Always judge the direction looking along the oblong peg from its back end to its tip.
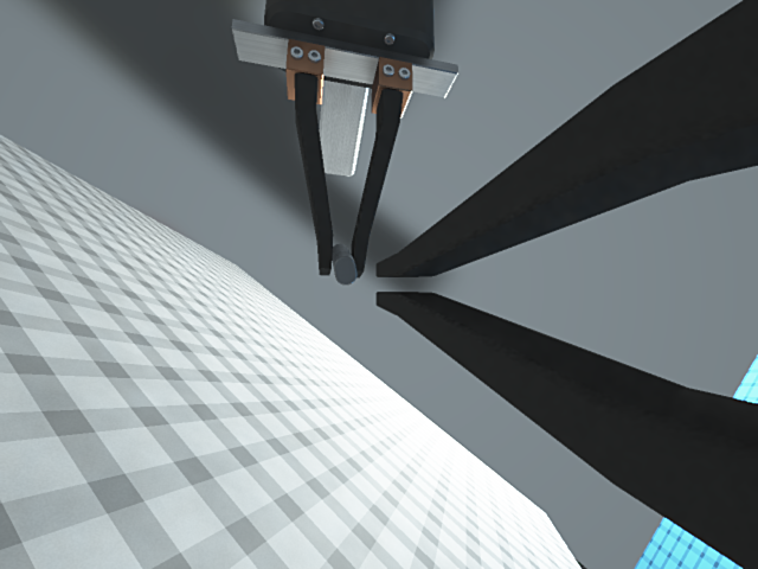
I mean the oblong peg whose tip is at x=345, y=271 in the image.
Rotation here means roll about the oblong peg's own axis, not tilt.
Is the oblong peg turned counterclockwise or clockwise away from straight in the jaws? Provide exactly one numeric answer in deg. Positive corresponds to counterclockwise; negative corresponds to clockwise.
-15

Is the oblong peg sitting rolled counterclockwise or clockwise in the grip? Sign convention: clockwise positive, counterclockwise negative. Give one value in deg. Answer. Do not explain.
15

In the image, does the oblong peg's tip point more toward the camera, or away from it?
toward
